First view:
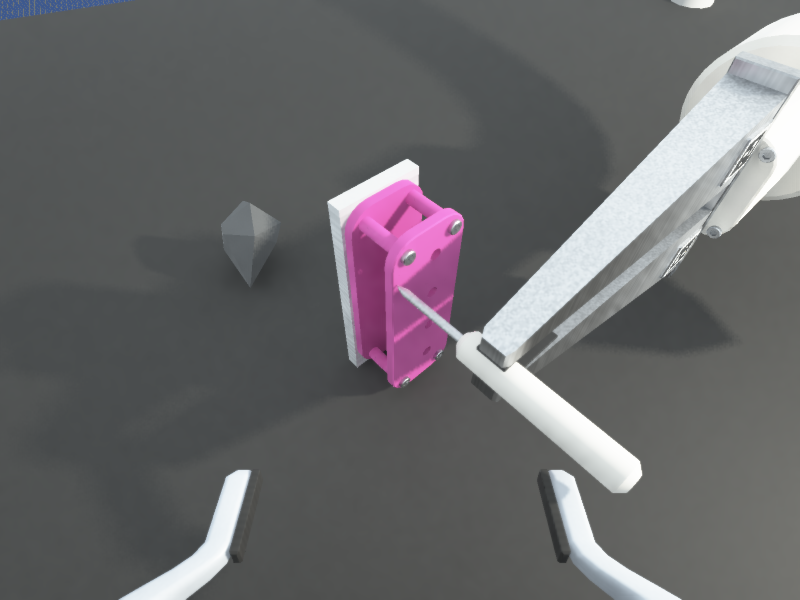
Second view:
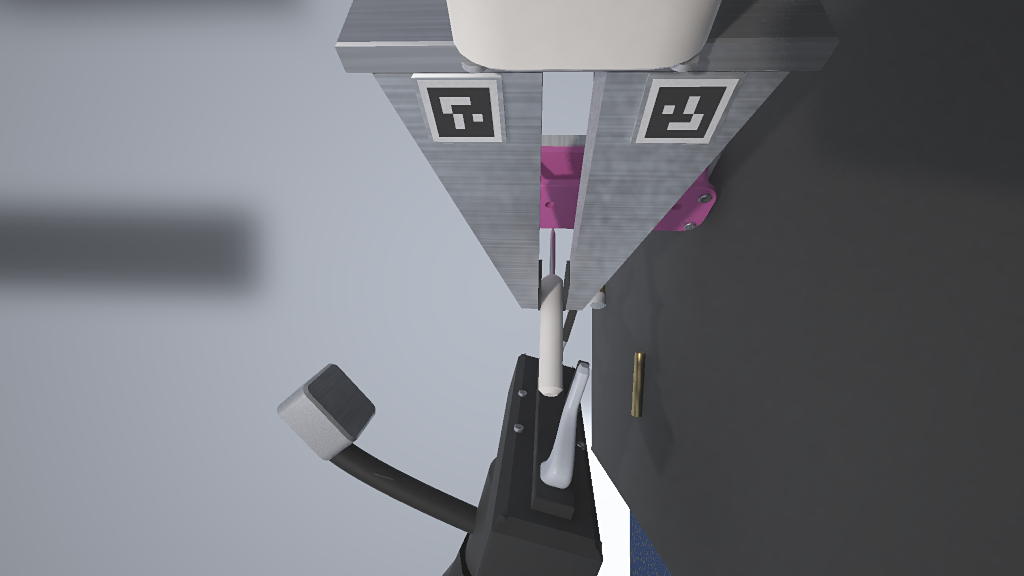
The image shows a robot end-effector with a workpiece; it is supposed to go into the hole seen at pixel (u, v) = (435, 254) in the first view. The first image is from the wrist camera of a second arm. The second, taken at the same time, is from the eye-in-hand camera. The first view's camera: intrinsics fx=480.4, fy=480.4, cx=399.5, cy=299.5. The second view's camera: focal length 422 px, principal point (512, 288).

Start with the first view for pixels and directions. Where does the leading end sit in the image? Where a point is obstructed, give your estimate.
(396, 285)

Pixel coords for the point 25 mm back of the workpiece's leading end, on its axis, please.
(458, 337)

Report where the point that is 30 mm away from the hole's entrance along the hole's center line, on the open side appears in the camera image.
(511, 311)

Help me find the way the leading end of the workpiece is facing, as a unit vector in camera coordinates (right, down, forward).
[-0.67, -0.57, 0.46]

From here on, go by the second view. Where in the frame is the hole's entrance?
(550, 204)

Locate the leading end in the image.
(553, 227)

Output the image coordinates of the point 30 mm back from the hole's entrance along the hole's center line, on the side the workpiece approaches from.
(549, 264)

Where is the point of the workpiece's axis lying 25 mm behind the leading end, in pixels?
(552, 273)

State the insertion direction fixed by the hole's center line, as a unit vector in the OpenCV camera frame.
[0.06, -0.89, 0.46]

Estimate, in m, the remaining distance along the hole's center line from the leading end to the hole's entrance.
0.000 m

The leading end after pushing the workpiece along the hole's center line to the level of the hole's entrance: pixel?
(553, 227)

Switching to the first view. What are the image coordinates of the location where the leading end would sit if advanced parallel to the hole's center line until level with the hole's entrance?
(396, 285)

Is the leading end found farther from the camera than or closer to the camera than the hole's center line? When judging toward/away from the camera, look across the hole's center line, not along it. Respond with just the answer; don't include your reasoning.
Closer

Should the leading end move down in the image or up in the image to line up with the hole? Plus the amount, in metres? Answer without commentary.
0.015 m up

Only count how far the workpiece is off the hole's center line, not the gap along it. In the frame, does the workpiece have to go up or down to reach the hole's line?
It has to go up in the frame.

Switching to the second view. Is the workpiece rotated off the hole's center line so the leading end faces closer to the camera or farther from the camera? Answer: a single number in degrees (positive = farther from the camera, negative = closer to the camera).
0
